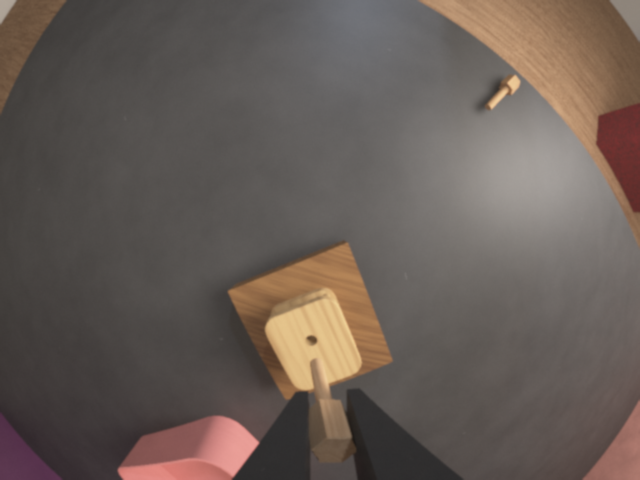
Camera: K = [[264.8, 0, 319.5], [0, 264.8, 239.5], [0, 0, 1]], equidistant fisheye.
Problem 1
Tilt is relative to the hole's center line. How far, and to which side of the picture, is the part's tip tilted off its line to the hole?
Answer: 5° to the left
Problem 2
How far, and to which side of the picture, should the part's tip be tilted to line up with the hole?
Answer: 5° to the right
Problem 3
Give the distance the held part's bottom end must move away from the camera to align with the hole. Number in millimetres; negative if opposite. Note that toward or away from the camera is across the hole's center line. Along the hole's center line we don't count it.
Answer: -3.1
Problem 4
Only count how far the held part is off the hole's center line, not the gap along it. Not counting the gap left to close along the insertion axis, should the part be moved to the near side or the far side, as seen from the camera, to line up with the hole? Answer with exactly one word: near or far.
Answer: near
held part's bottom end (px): (316, 363)
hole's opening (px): (311, 340)
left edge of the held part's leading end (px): (309, 363)
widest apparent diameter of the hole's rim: 12 px
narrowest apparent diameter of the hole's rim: 11 px
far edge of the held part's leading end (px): (316, 368)
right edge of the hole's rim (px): (317, 340)
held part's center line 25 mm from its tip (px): (322, 391)
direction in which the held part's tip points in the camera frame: [-0.11, -0.07, 0.99]
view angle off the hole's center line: 26 degrees
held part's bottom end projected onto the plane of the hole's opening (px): (315, 345)
